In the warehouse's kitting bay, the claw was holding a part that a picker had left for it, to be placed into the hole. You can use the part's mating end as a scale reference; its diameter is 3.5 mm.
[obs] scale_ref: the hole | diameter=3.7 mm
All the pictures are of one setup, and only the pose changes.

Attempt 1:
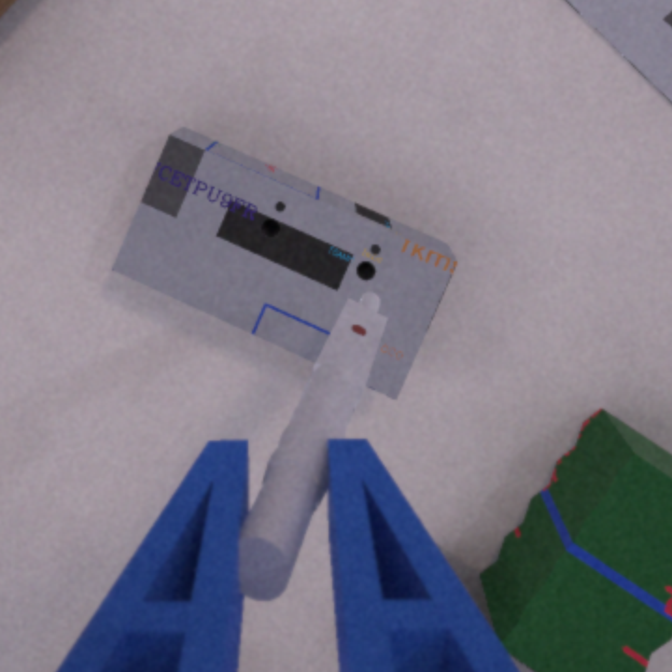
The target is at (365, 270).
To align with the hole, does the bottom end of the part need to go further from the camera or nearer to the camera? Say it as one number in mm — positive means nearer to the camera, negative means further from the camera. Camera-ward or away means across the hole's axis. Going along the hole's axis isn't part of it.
0
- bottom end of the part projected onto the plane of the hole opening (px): (366, 270)

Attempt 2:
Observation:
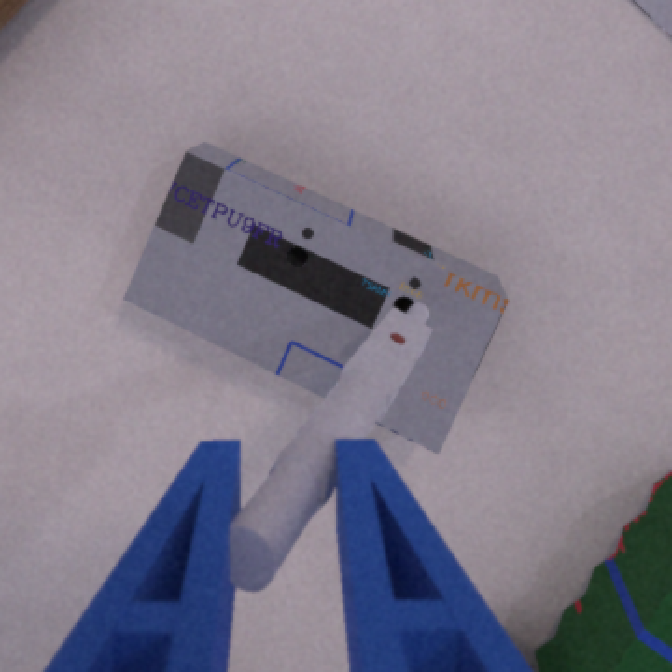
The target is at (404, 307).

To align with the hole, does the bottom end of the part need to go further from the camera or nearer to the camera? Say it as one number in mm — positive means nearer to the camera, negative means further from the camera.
0

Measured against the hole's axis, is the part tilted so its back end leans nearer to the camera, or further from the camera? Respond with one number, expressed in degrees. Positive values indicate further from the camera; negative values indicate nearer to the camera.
-2
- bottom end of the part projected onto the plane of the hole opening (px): (418, 306)

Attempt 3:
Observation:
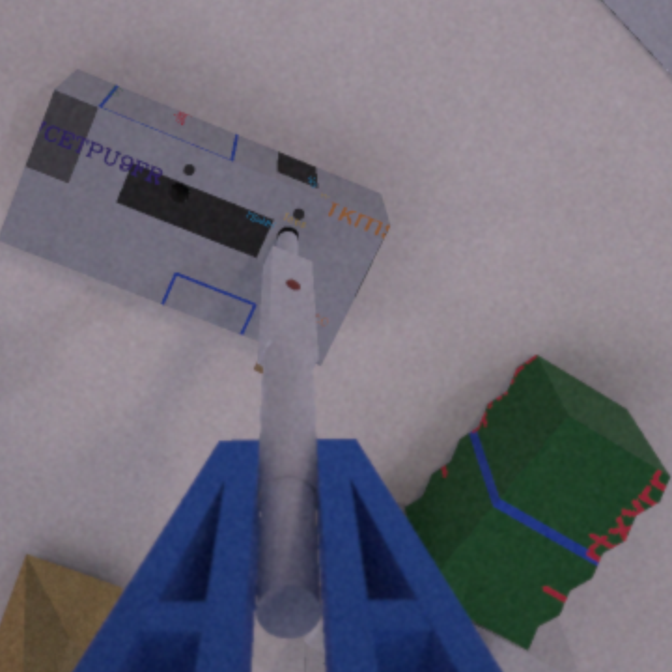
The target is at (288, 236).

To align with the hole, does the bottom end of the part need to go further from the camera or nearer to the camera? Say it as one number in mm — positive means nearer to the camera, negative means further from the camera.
0

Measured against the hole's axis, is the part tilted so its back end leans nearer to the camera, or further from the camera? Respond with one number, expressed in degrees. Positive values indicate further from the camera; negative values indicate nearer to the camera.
0
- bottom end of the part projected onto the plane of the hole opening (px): (287, 236)

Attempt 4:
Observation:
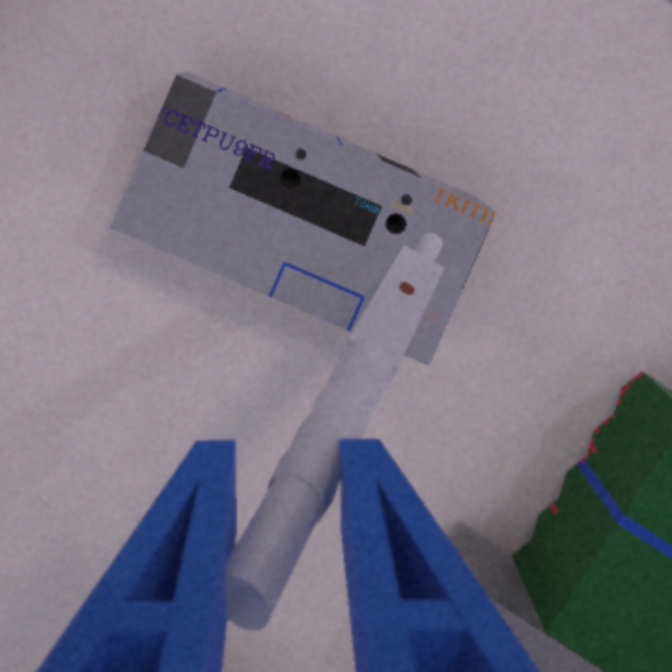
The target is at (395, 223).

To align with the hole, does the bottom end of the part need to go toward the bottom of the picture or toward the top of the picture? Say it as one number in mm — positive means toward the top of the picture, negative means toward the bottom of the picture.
1

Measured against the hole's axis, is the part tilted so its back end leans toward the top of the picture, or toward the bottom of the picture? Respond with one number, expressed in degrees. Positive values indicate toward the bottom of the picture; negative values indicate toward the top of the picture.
13
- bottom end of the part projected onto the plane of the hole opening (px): (423, 229)

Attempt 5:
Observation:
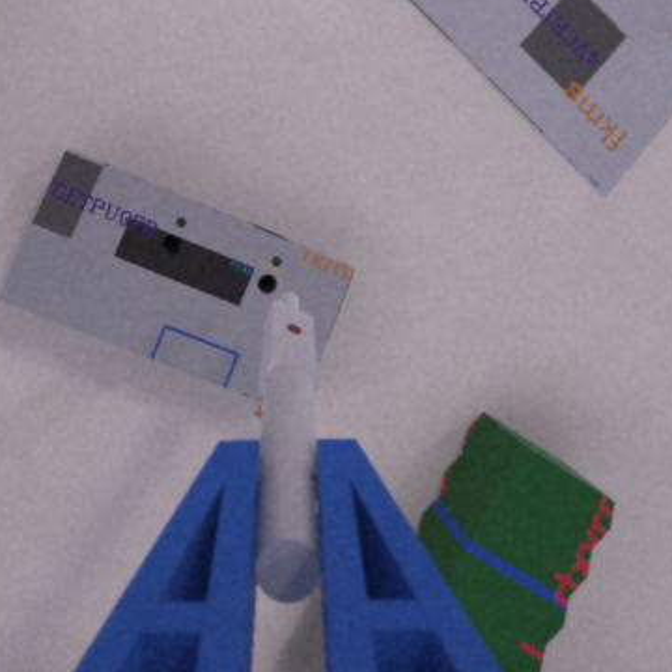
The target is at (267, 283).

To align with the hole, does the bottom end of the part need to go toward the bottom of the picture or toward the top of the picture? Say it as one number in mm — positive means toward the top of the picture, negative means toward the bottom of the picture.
0

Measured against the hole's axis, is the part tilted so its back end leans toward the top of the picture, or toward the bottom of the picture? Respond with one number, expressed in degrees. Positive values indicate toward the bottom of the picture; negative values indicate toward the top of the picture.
7
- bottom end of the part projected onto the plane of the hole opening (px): (273, 283)

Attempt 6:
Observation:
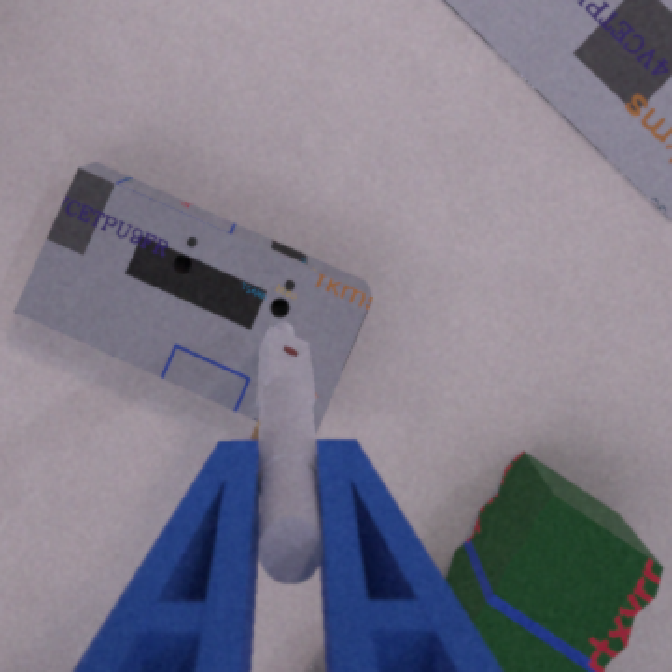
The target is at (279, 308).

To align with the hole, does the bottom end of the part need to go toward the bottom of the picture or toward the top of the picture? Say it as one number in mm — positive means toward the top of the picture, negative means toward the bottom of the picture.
1

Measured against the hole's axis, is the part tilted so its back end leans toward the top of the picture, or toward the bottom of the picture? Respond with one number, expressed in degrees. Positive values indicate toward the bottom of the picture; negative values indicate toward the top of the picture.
-1
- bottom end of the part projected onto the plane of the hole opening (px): (284, 313)

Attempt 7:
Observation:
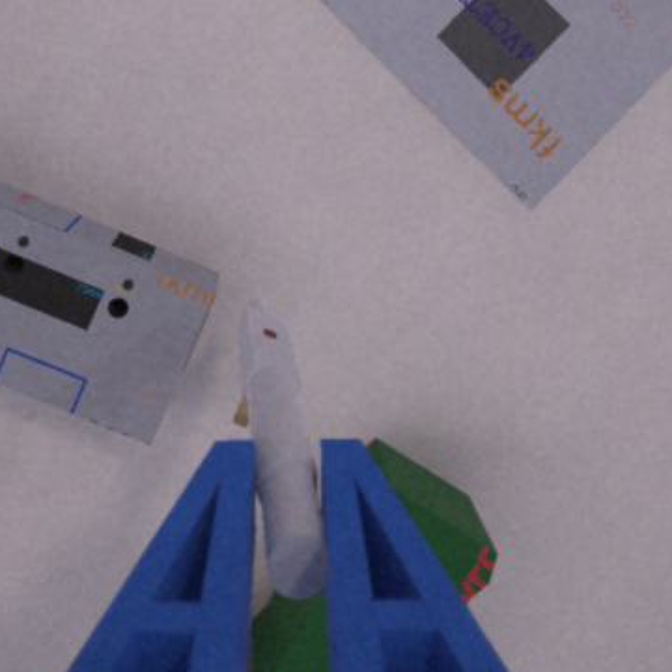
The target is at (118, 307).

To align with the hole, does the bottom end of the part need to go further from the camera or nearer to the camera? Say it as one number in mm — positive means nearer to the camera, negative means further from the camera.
-8

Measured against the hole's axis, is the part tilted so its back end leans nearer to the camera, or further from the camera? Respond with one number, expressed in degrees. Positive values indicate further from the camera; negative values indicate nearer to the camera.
-2
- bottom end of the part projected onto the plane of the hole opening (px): (257, 294)
